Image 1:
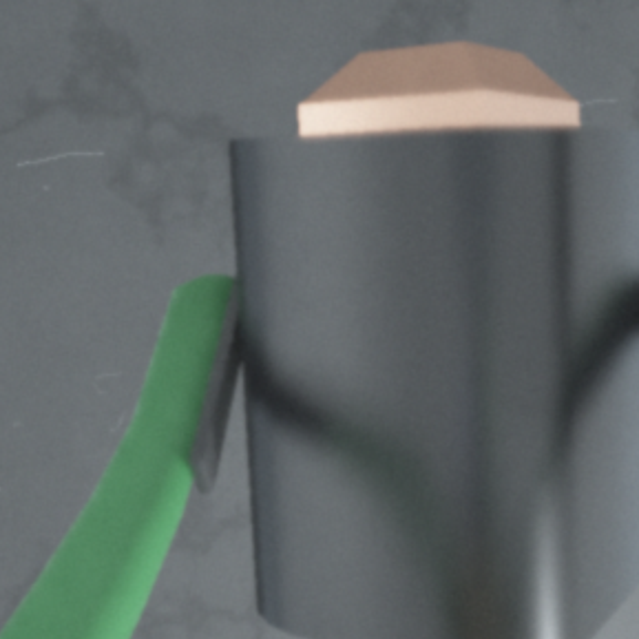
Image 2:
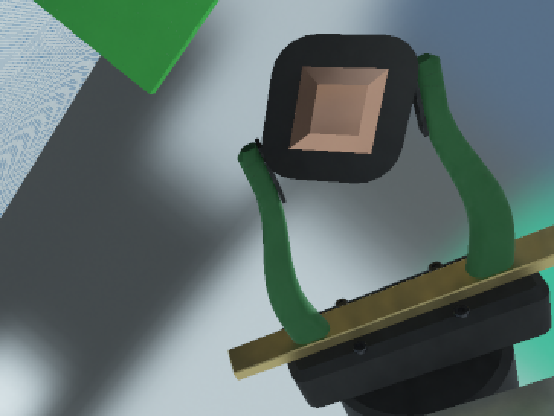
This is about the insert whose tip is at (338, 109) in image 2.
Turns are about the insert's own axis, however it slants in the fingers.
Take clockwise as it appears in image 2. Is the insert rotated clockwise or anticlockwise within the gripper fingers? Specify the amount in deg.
31° clockwise
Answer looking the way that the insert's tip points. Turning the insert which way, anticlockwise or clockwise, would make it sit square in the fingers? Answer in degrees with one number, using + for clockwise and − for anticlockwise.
31
